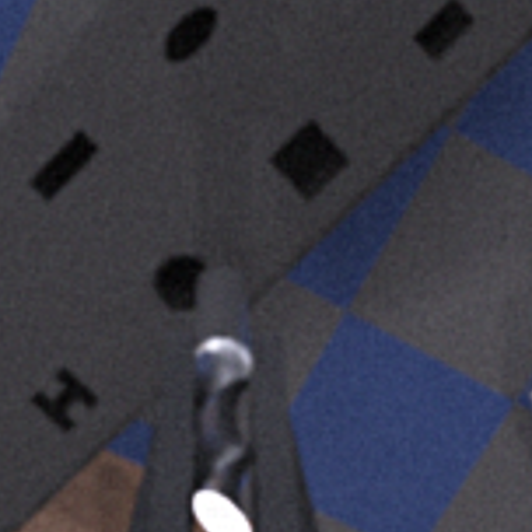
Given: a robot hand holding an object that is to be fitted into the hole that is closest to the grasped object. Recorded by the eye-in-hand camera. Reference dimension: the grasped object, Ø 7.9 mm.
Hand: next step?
Swing the object's tail end 10° toward the top of the picture, pivoting on its leading end. Move the object 0.6 cm left. Then guide it straight in.
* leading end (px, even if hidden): (221, 286)
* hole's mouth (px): (183, 284)
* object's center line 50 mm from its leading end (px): (222, 435)
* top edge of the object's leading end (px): (221, 267)
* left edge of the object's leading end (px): (201, 286)
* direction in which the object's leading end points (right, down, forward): [0.00, -0.45, 0.89]
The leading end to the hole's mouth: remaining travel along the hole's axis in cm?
Hard to tell when looking along the axis: roughly 0 to 1.4 cm. A look from the side would settle it.
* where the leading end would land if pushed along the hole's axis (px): (221, 285)
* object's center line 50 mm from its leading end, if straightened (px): (223, 370)
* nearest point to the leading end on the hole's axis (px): (183, 285)
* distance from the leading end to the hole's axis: 0.6 cm
